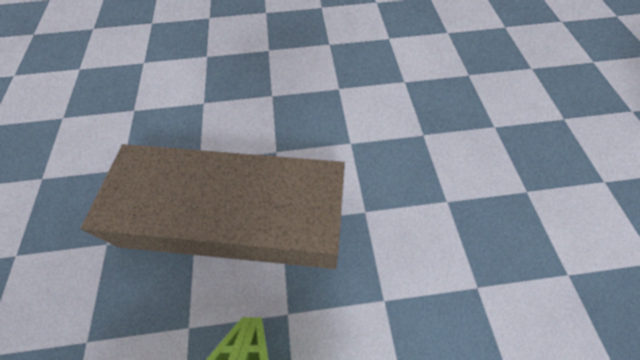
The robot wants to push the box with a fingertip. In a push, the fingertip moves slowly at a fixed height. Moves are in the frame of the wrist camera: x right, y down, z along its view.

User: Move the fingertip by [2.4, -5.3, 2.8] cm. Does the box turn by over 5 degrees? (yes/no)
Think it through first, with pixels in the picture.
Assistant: The push goes from [252, 326] to [313, 195].
In the picture, it goes mostly up.
The center of mass is at [227, 205]. Projected to the push's height, it's at [230, 209].
The push's line passes right of the center of mass.
Pushing up, right of the center of mass, turns it counterclockwise.
Answer: yes

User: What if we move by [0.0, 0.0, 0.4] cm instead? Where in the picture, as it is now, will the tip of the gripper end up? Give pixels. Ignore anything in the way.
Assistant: [255, 322]
